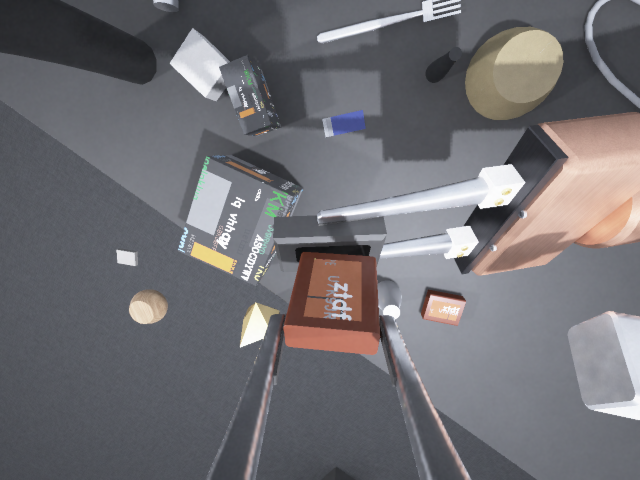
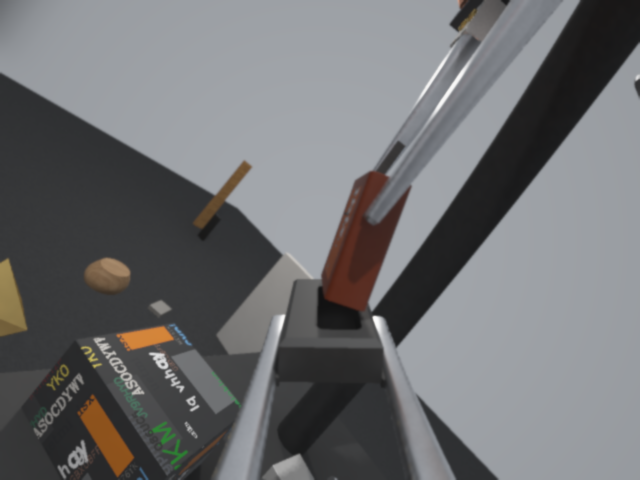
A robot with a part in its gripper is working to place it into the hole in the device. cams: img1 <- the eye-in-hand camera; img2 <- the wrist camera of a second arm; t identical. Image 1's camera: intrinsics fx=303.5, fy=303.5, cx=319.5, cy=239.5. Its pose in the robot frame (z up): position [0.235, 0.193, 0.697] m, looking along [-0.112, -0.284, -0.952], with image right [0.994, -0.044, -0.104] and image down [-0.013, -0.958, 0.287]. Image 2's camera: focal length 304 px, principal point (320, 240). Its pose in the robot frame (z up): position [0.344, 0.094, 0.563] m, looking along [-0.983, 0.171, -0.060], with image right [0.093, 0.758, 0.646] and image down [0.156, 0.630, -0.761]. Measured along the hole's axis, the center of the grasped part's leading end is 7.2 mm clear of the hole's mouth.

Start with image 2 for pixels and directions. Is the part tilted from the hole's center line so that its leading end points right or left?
left

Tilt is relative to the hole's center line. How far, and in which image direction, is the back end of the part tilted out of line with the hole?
18° to the right

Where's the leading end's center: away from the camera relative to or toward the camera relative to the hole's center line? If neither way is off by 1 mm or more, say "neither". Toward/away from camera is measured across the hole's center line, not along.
toward

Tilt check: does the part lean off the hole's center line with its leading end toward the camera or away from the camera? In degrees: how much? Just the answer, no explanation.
toward, 10°

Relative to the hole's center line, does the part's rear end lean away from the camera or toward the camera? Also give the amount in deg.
away, 10°

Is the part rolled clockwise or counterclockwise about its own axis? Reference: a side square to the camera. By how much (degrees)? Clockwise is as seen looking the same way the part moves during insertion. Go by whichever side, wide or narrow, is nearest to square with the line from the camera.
counterclockwise, 11°

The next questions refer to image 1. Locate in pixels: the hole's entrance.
(332, 254)

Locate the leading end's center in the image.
(337, 264)

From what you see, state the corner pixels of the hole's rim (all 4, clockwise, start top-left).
(294, 247), (371, 244), (367, 260), (296, 263)

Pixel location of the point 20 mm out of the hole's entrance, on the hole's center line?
(335, 287)

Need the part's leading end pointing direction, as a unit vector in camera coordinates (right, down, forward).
[0.11, -0.61, 0.79]

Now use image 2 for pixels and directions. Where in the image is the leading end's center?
(339, 290)

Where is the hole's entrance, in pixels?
(337, 304)

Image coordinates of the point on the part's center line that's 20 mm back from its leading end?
(356, 244)

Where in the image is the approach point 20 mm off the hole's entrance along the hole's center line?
(338, 259)

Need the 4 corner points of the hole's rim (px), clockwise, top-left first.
(317, 285), (352, 286), (363, 330), (316, 329)

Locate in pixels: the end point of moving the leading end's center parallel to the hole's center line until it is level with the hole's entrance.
(339, 307)

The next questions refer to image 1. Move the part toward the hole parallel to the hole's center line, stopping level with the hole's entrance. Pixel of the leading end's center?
(337, 253)
